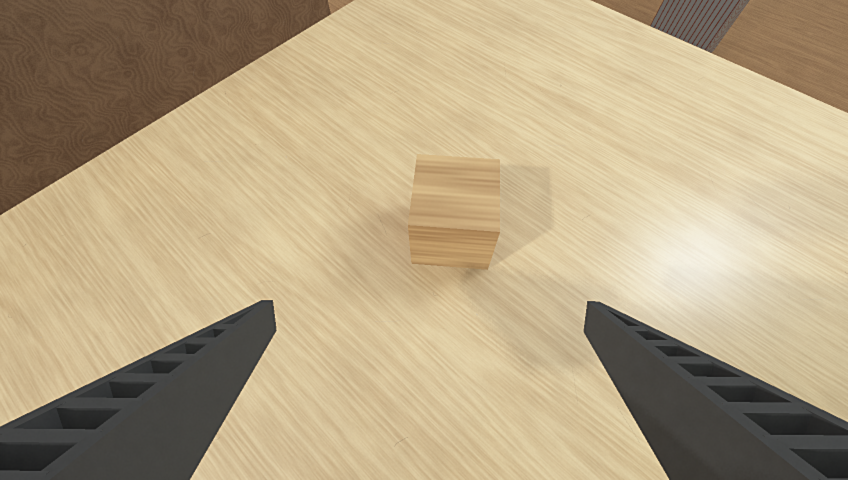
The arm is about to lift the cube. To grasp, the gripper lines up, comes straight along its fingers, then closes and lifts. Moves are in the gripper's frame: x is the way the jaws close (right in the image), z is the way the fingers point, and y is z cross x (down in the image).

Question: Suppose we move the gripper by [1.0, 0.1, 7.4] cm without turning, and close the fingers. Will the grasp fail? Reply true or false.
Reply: true

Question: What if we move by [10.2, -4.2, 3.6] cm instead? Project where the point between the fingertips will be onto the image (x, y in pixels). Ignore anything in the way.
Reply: [687, 177]

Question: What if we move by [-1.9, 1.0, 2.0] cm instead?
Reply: [381, 314]
